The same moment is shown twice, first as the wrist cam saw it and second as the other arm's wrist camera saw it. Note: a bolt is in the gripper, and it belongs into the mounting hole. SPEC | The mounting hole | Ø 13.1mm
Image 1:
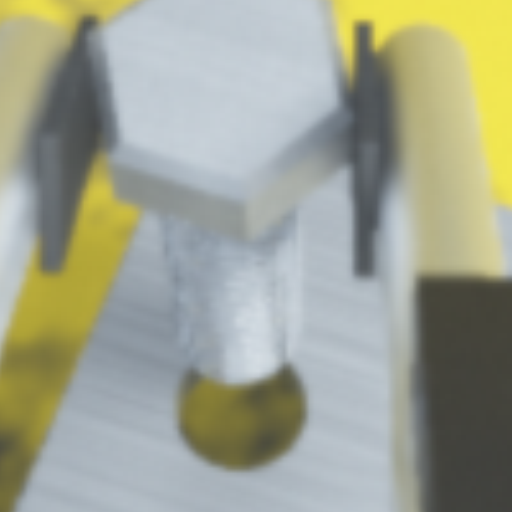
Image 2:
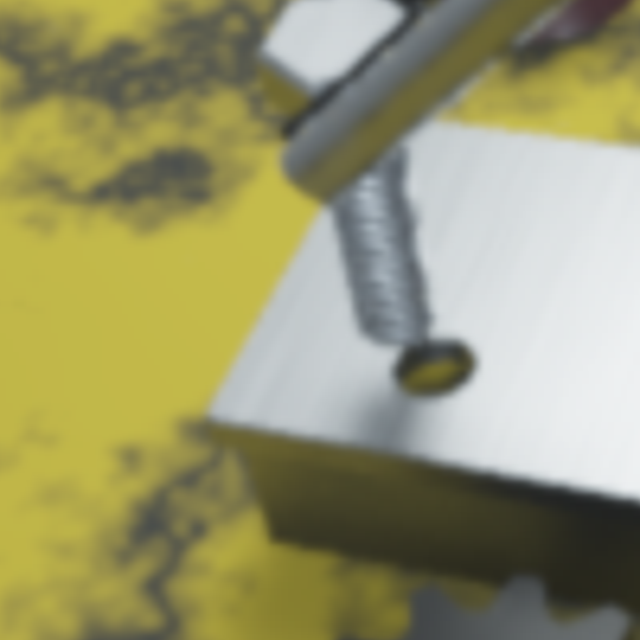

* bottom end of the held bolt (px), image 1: (237, 327)
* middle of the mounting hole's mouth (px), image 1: (241, 406)
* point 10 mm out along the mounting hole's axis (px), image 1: (238, 369)
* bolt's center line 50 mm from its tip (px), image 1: (221, 73)
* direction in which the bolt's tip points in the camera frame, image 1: [-0.02, 0.49, 0.87]
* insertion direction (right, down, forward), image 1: [-0.02, 0.49, 0.87]
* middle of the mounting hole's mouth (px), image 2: (435, 366)
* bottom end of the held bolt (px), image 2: (397, 320)
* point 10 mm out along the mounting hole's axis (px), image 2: (426, 318)
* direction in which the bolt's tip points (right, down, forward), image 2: [0.08, 0.68, 0.73]
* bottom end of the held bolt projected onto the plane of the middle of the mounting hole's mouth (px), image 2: (407, 369)
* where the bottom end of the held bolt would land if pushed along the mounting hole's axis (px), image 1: (240, 366)
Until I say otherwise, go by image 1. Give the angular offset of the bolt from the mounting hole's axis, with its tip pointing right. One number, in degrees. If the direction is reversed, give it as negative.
0
